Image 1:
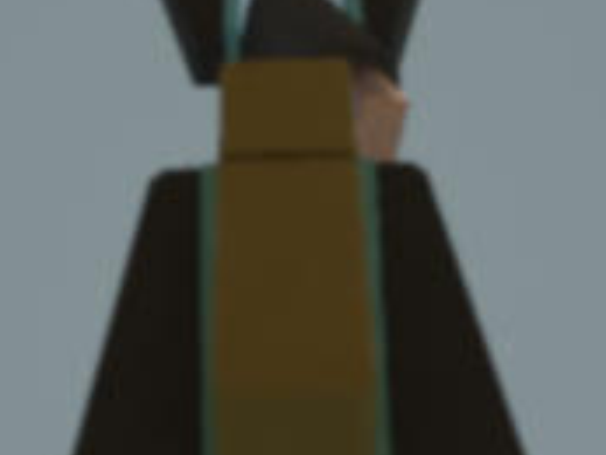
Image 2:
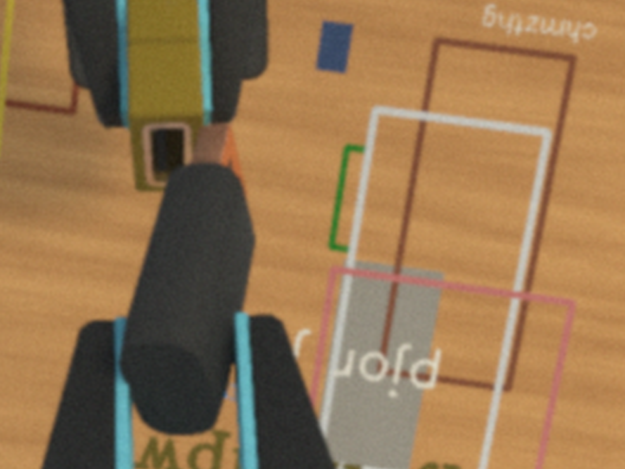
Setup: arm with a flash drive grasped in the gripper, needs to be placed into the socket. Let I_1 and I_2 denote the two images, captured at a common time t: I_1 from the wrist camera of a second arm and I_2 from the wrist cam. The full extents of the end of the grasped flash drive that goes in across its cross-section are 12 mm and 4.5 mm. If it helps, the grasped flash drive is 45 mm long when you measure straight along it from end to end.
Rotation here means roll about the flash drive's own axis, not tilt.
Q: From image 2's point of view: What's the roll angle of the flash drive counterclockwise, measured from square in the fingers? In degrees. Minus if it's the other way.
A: 13

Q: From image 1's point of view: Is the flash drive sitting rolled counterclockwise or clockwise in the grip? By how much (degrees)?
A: clockwise, 13°

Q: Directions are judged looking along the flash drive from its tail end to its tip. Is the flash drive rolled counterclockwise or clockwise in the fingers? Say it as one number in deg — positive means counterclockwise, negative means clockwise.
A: 13

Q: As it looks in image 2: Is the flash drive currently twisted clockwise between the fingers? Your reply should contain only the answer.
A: no
